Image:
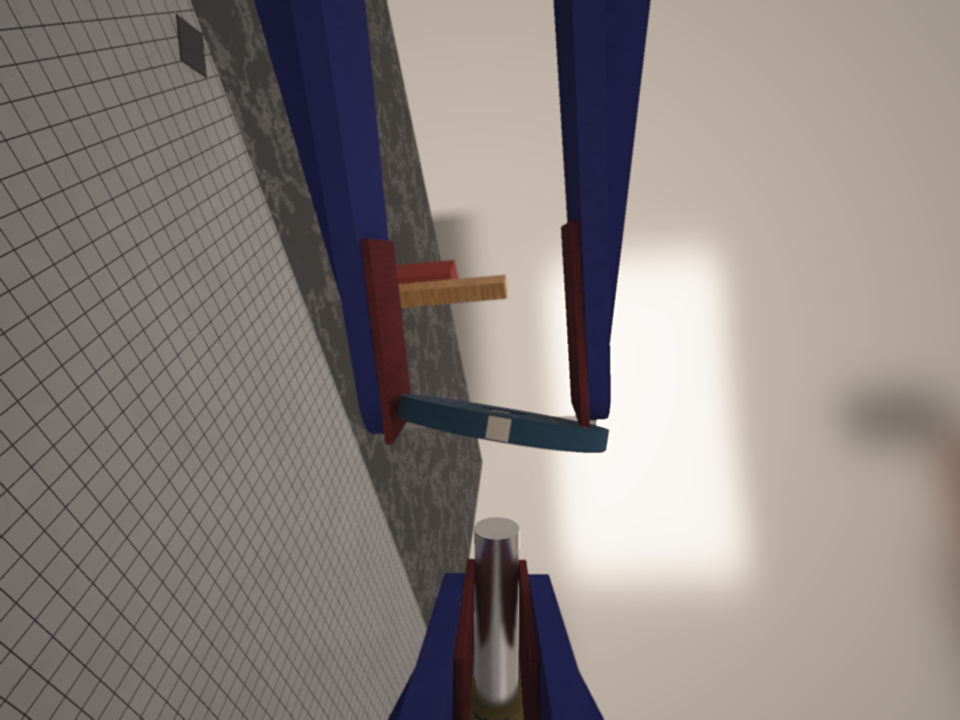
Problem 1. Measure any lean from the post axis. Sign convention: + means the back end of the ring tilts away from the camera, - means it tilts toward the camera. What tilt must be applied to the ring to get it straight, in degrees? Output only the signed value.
-14
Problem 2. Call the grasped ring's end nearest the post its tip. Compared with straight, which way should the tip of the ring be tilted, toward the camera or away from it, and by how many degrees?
Away from the camera, 14°
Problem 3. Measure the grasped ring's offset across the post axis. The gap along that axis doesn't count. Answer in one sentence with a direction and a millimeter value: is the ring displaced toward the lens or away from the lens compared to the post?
It is displaced 1.2 mm toward the lens.
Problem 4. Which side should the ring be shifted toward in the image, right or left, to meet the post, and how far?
Left, 0.8 mm
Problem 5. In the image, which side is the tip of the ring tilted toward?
Left
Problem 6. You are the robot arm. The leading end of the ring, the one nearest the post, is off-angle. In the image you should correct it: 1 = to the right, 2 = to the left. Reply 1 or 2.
1
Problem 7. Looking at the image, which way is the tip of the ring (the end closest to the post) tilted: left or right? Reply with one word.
left
